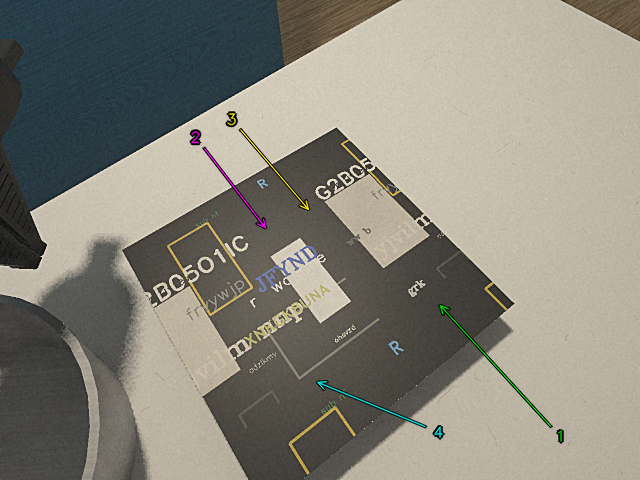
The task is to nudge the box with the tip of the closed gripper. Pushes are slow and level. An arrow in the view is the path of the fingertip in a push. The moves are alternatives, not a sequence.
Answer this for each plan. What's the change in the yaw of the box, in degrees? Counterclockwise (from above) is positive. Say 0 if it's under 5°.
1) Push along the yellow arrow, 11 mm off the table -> -11
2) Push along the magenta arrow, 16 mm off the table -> 0
